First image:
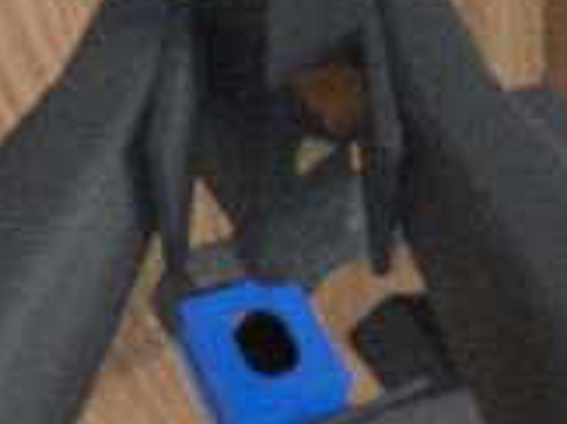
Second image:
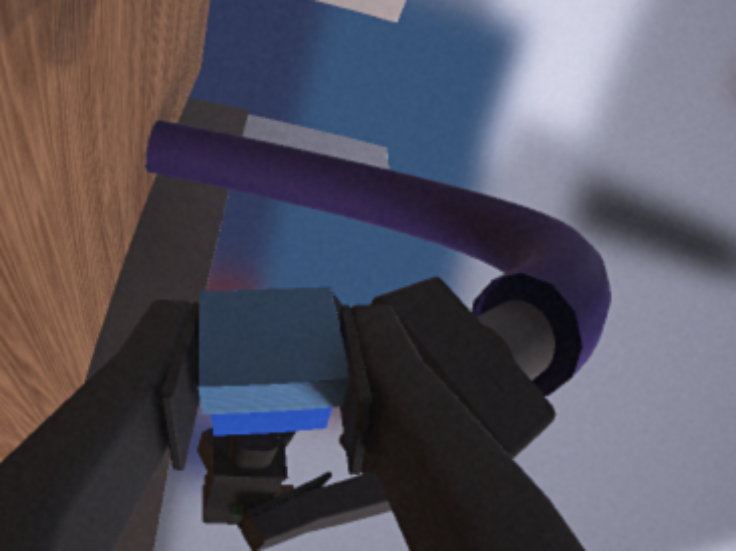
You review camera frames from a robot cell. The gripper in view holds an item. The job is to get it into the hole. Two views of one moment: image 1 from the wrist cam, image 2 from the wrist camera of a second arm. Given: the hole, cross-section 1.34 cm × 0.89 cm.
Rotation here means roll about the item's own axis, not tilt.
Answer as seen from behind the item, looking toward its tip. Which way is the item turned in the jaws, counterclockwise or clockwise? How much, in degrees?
27 deg counterclockwise
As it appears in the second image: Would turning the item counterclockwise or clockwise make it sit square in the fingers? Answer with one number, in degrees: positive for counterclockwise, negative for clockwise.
27
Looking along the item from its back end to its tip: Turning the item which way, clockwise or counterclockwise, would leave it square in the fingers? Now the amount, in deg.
27 deg clockwise
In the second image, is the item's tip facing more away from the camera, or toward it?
toward
